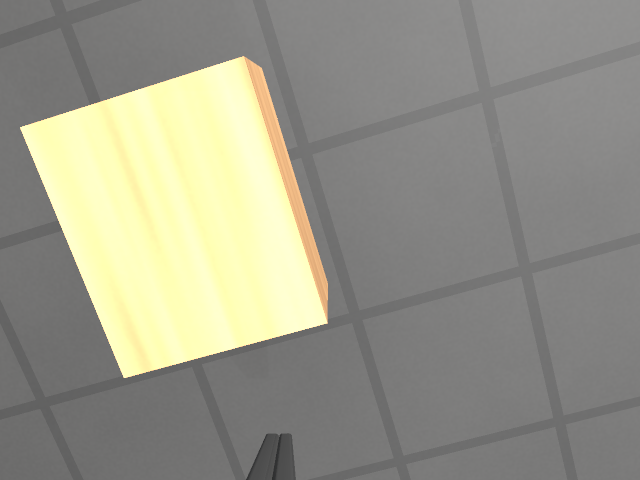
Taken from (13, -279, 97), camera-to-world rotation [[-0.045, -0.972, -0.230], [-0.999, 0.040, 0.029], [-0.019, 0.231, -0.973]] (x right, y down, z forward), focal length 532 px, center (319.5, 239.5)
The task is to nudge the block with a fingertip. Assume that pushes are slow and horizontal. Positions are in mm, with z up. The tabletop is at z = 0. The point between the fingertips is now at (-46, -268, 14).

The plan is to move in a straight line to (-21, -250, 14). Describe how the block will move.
It slides, and turns clockwise by about 15° (seen from above).
